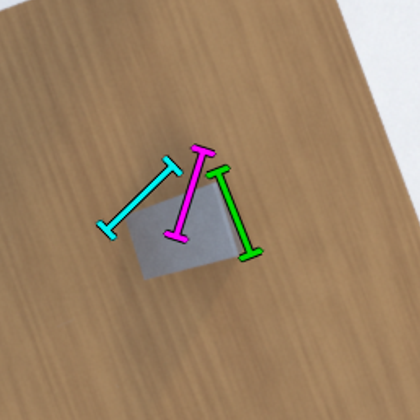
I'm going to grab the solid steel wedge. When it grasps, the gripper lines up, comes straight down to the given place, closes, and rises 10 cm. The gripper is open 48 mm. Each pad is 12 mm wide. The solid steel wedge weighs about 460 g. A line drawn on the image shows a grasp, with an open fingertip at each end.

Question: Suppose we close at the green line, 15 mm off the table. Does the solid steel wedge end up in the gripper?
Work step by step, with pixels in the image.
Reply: Open fingertips: [217, 171] and [250, 254]
Way in: clear.
The fingers overlap it by 35 mm from their tips.
Width at the pads: 36 mm
Once gripped, the pads press on it head-on.
Weight: about 460 g
Center of mass: [195, 228], 20 mm horizontally from the middle of where it's gripped
The pads can hold that.
Answer: Yes
